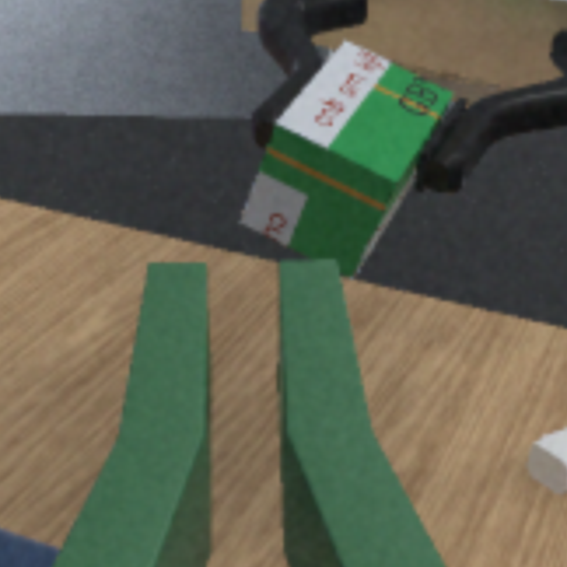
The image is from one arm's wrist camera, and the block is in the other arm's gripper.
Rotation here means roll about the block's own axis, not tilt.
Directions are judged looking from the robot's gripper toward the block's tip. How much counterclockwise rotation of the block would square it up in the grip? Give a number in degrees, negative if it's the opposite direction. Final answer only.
-17

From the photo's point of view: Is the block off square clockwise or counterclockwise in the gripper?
Clockwise

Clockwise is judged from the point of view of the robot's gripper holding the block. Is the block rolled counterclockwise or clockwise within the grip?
Counterclockwise
